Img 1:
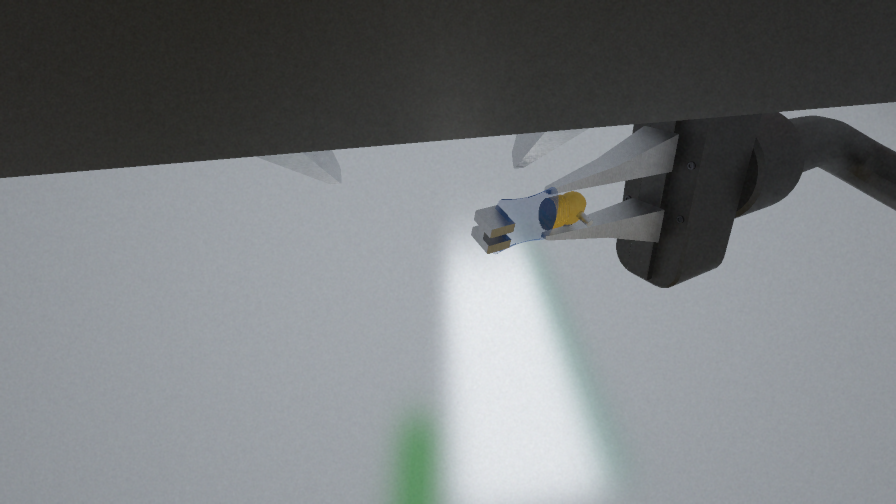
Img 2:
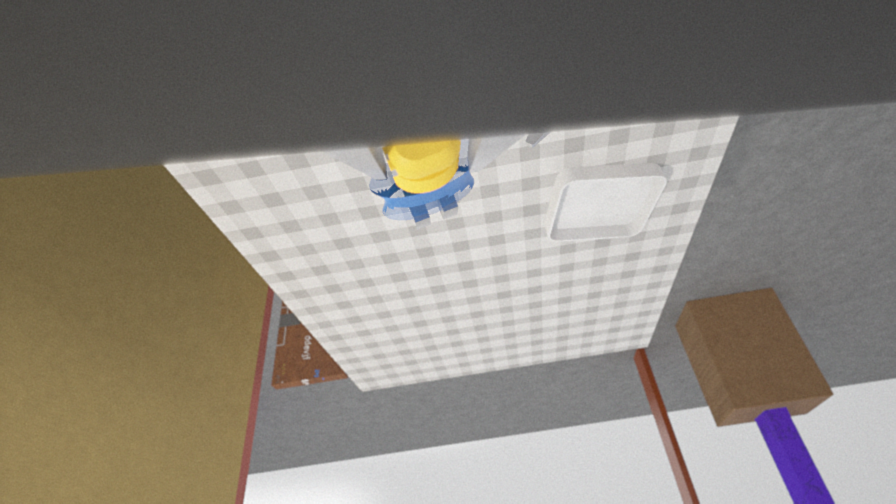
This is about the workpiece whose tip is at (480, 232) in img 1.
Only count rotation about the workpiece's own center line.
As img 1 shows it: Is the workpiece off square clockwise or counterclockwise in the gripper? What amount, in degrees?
Clockwise, 16°

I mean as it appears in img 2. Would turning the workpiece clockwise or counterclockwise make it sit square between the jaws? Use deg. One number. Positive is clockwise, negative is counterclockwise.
+16

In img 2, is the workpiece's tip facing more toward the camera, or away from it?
Away

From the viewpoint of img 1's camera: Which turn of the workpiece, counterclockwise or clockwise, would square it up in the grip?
Counterclockwise
